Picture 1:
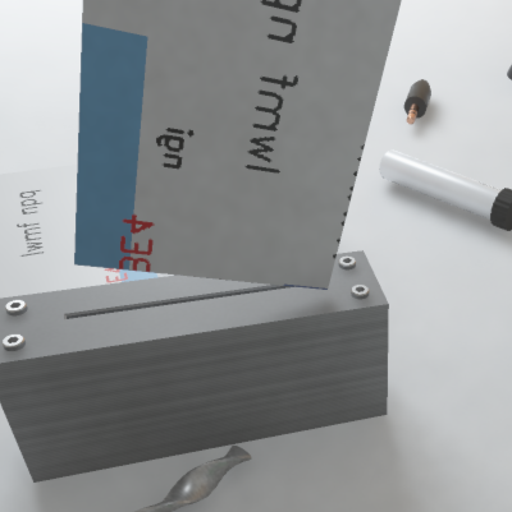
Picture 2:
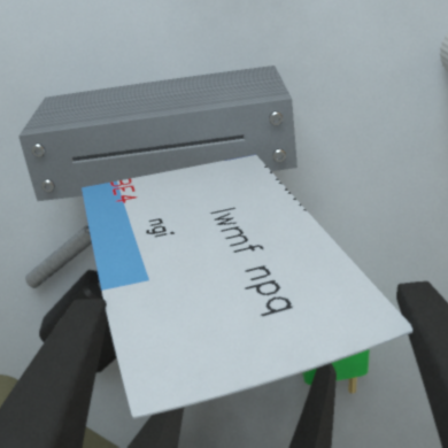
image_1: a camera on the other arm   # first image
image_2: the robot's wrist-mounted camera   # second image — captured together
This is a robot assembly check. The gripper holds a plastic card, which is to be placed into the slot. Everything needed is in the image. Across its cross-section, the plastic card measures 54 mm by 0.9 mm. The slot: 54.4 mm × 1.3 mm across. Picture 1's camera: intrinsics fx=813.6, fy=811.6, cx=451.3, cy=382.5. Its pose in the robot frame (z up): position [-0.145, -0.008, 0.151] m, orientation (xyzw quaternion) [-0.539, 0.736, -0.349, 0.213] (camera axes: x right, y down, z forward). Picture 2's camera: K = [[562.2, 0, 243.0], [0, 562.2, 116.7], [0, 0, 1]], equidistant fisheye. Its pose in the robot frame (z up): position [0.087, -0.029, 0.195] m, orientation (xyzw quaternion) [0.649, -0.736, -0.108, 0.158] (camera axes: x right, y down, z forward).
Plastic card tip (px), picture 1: (208, 277)
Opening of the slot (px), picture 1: (192, 298)
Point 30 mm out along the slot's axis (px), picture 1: (171, 180)
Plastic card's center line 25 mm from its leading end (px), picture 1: (223, 176)
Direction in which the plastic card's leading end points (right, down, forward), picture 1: [-0.30, 0.75, 0.59]
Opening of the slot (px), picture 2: (156, 149)
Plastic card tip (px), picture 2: (170, 172)
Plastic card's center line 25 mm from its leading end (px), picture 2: (192, 212)
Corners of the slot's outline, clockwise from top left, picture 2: (75, 158), (240, 136), (240, 139), (75, 161)
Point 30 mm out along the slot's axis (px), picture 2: (151, 197)
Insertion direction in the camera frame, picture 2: [-0.09, -0.37, 0.93]
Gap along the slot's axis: 8.1 mm
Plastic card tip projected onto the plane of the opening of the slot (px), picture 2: (171, 160)
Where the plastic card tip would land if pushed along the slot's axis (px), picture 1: (213, 307)

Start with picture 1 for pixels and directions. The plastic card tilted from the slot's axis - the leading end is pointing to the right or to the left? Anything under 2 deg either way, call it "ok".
Left

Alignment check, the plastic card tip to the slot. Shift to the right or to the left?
Left

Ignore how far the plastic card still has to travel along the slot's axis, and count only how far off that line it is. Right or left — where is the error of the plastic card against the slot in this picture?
Right

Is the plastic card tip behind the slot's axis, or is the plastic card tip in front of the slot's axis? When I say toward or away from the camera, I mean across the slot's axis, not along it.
In front

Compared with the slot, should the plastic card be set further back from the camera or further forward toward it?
Further back

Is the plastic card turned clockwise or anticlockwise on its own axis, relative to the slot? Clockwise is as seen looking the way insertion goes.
Clockwise

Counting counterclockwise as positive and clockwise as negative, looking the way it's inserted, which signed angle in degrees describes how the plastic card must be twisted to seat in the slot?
3°

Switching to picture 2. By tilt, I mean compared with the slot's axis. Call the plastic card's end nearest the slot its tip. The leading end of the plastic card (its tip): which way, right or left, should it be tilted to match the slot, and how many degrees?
Right, 14°

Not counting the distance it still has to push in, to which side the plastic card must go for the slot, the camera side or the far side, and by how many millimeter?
To the camera side, 3.3 mm.
